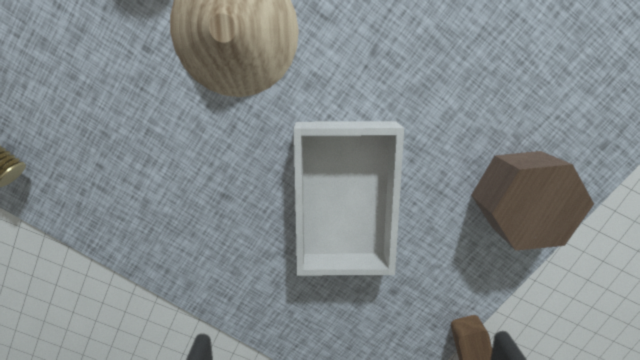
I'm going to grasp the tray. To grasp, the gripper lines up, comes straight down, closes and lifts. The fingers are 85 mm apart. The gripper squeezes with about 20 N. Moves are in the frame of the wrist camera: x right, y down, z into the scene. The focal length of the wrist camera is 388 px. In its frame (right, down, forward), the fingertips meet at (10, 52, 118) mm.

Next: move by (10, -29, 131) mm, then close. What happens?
It's held firmly, and lifts cleanly.
